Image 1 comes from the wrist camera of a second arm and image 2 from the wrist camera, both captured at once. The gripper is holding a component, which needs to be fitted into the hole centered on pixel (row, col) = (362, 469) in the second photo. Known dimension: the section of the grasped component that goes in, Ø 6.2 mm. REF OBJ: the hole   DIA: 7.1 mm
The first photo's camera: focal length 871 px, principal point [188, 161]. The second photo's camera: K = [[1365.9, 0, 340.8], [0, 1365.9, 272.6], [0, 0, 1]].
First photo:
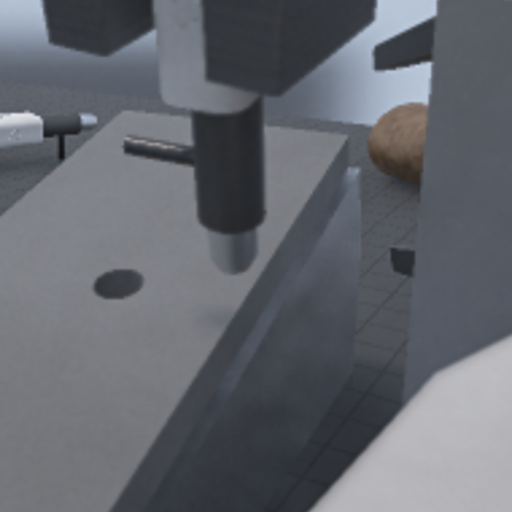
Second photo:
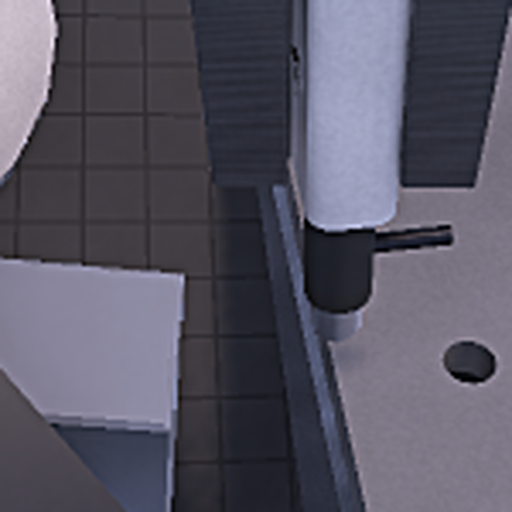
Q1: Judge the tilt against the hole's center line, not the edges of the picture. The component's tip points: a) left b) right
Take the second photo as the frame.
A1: b
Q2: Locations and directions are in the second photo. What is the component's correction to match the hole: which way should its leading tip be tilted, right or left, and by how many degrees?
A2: Left, 3 degrees
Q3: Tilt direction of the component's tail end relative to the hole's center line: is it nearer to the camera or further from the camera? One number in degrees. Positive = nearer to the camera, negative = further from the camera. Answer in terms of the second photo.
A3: 0
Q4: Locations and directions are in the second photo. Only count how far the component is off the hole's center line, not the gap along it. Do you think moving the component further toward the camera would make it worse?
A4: Yes
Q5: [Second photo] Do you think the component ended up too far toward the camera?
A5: Yes
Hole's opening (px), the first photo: [118, 283]
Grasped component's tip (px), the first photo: [233, 263]
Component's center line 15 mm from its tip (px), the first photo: [229, 159]
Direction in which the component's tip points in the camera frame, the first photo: [0.06, 0.86, 0.51]
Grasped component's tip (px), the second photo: [336, 329]
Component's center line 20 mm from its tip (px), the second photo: [340, 213]
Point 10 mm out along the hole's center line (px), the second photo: [481, 311]
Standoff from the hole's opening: 7.8 mm
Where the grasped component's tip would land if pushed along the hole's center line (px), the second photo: [331, 368]
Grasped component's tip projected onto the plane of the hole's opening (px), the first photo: [238, 313]
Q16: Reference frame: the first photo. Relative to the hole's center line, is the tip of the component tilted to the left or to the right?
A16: Left
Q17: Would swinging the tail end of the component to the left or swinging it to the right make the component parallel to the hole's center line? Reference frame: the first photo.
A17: Left
